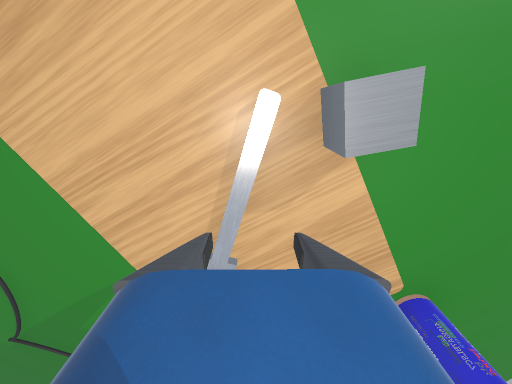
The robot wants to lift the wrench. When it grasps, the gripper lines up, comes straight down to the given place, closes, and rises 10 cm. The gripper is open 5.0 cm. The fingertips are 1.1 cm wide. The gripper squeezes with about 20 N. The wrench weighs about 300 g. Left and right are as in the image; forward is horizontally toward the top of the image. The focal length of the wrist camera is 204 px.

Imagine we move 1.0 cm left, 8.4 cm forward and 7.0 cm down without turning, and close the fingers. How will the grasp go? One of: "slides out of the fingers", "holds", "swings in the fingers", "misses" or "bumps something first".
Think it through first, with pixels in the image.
Open fingertips: (208, 94) and (272, 95)
Their height above the table: 0.0 cm
Way in: a finger hits the wrench at (273, 101).
Answer: bumps something first

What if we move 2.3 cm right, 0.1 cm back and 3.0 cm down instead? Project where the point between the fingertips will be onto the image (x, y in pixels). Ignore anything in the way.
(284, 216)

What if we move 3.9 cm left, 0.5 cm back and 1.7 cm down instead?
(197, 231)

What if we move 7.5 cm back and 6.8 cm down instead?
(253, 260)

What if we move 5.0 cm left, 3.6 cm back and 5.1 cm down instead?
(198, 239)

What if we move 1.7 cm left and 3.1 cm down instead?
(231, 215)

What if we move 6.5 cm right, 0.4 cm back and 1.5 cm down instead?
(346, 229)

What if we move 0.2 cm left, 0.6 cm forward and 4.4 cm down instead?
(250, 200)
